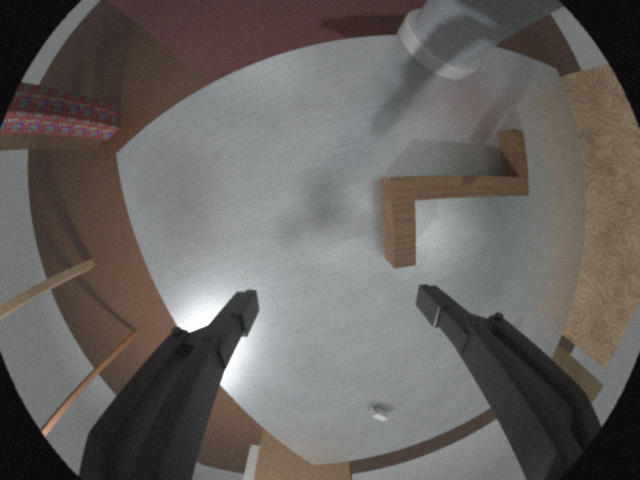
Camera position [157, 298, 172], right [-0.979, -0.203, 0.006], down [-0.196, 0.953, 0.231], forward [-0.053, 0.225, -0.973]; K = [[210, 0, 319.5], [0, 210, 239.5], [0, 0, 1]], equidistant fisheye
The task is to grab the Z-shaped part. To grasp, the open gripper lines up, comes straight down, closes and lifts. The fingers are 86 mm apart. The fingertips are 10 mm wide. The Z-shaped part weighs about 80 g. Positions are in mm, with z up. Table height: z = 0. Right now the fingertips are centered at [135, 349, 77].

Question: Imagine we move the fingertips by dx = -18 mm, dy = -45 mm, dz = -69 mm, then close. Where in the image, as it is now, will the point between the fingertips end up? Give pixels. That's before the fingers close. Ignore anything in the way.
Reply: [366, 209]

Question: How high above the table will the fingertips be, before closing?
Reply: 8 mm

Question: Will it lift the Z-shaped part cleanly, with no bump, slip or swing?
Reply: Yes
